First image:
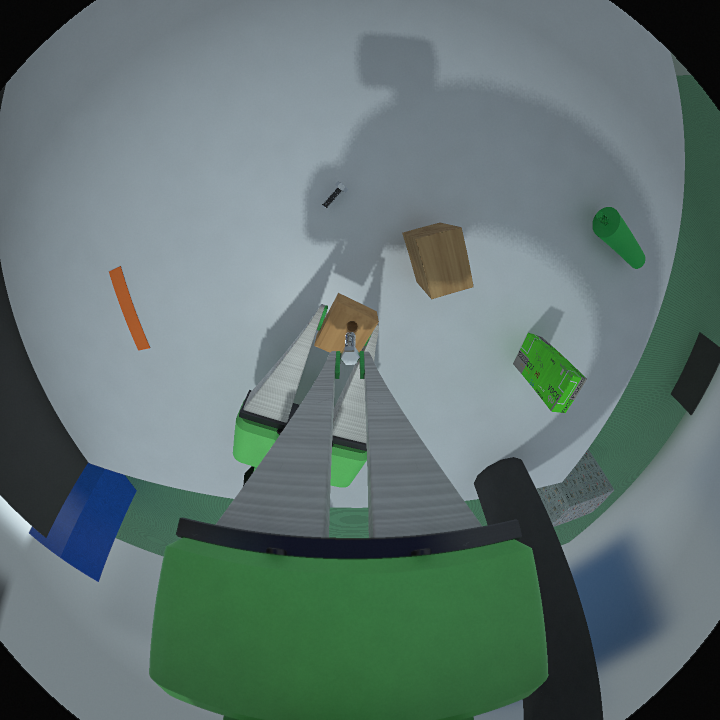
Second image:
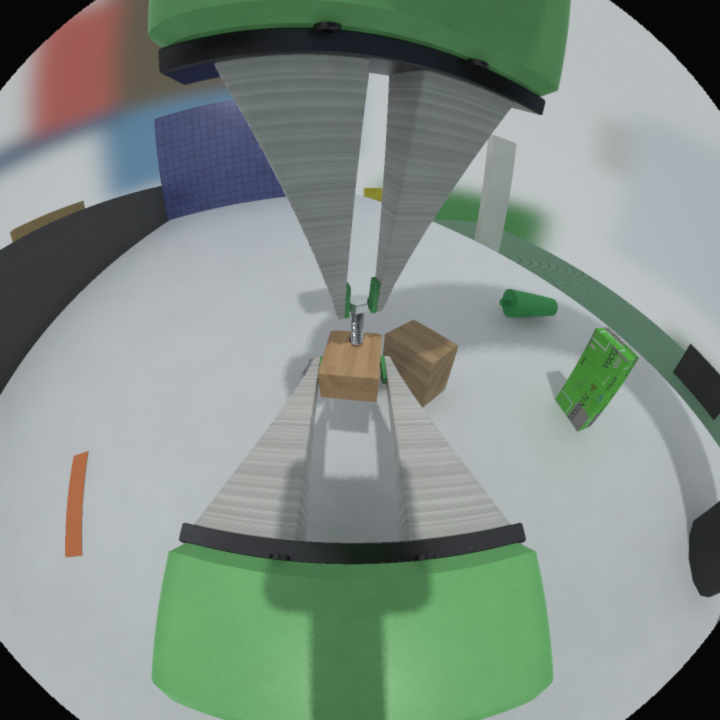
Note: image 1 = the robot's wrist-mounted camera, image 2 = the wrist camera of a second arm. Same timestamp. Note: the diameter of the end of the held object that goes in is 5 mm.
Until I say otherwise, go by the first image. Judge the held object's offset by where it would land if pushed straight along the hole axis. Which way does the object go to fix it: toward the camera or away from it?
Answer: Toward the camera, 4.0 mm.
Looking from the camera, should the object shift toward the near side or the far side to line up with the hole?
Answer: Near side
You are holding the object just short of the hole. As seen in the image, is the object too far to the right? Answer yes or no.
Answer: No
